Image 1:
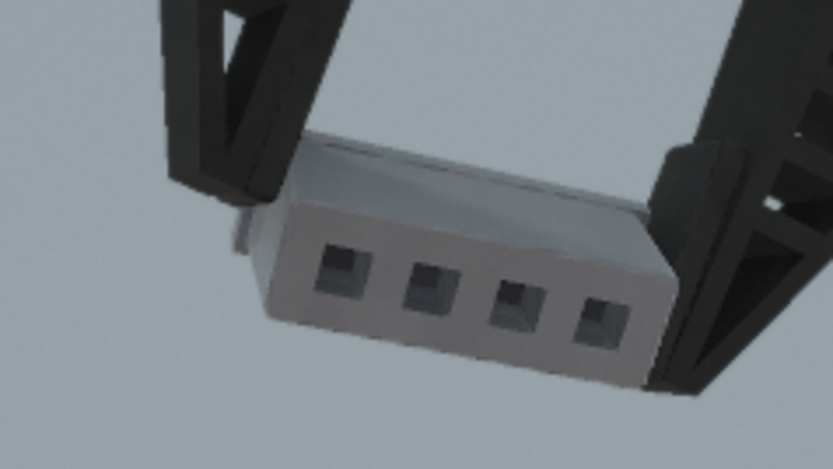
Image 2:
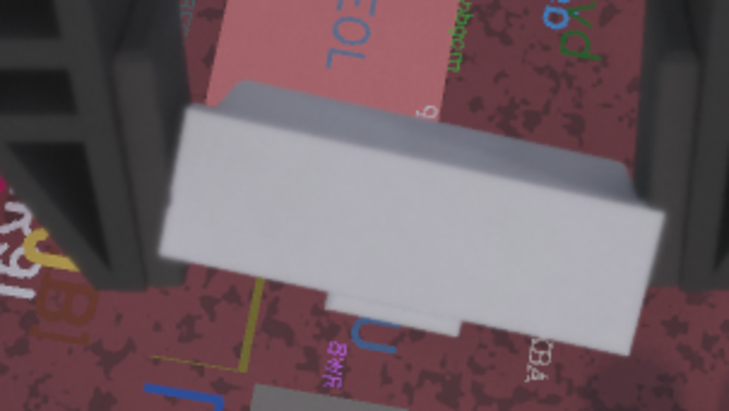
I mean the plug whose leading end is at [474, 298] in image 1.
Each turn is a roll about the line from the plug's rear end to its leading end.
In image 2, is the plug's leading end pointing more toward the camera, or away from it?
Away
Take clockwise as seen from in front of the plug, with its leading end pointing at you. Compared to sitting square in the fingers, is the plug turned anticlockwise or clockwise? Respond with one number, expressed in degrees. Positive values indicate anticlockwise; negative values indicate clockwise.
12.6
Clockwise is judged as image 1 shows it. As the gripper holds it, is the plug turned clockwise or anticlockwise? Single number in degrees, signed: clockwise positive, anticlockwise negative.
-12.6
